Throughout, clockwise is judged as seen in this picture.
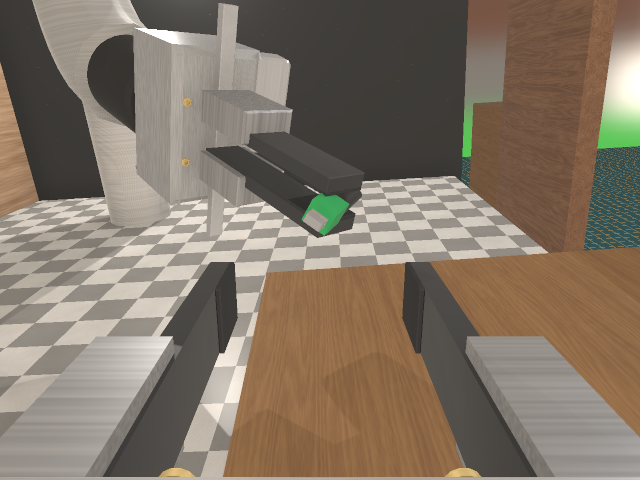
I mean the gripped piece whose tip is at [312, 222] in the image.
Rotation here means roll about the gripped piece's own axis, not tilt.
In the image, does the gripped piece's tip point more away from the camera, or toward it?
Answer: Toward
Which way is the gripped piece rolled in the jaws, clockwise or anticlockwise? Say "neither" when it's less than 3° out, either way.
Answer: Clockwise
